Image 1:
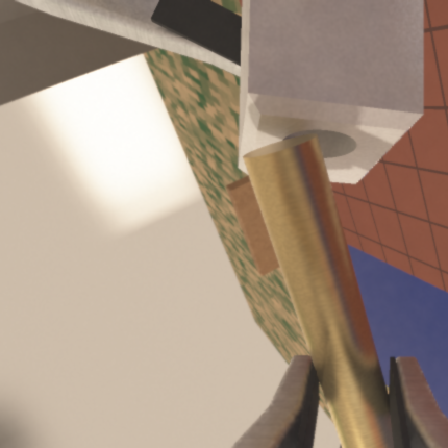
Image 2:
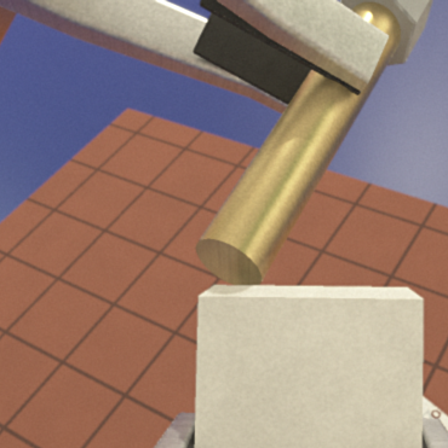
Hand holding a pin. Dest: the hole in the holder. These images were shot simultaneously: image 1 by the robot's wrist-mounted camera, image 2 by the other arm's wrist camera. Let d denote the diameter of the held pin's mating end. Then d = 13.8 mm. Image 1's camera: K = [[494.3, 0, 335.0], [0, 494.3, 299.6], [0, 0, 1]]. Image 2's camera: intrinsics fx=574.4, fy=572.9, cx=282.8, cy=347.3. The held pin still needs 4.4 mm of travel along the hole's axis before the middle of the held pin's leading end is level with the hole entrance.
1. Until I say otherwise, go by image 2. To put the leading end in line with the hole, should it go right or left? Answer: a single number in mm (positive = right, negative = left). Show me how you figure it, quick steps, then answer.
Leading end at (228, 264), hole at (280, 295)
Gap along the axis ≈ 4.4 mm
Pushed straight in, it lands at (228, 288)
Its miss has a component of 52.3 px left
Scale that way ≈ 5.2 px/mm
Offset = 52.3 / 5.2 = 10.1 mm
Answer: 10.1
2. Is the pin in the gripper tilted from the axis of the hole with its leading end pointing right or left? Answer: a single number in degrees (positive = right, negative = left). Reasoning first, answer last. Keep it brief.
Leading end at (228, 264)
50 mm back along its center line: (335, 92)
If it were straight, that would be at (234, 3)
The difference has a component of 105.5 px right
At about 4.89 px/mm, that's 105.5 / 4.89 = 21.6 mm
Its tail end leans asin(21.6 / 50) = 26° that way, so its leading end points left
Answer: -26
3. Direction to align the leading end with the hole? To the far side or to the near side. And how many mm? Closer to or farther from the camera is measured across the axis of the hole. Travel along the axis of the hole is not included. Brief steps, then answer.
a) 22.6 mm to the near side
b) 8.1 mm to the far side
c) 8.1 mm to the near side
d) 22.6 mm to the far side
Image 2: leading end at (228, 264), hole at (280, 295)
Image 1: leading end at (279, 145), hole at (319, 145)
Let g be the gap along the axis, d the offset away from image 2's camera, and s the offset to the right in image 2
s ≈ -10.1 mm
In image 2 it looks 5.5 mm out along the axis: 0.99 g - 0.13 d - 0.01 s = 5.5
In image 1 it looks -7.0 mm across the axis (right is positive): 0.99 d - 0.1 s = -7.0
Solving: g = 4.4 mm, d = -8.1 mm
Answer: b
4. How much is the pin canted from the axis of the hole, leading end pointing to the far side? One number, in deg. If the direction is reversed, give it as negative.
-22
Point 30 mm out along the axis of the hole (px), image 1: (317, 295)
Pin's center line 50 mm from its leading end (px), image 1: (350, 374)
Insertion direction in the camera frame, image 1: [0.01, -1.00, 0.06]
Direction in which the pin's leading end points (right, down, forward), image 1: [-0.26, -0.87, -0.42]
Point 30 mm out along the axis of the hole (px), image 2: (283, 148)
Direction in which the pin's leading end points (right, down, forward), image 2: [-0.43, 0.81, -0.39]
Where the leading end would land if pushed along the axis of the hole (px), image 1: (280, 121)
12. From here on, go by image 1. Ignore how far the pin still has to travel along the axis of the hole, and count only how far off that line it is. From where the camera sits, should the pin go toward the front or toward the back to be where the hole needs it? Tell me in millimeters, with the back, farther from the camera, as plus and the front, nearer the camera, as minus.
+10.5 mm
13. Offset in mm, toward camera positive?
10.5 mm
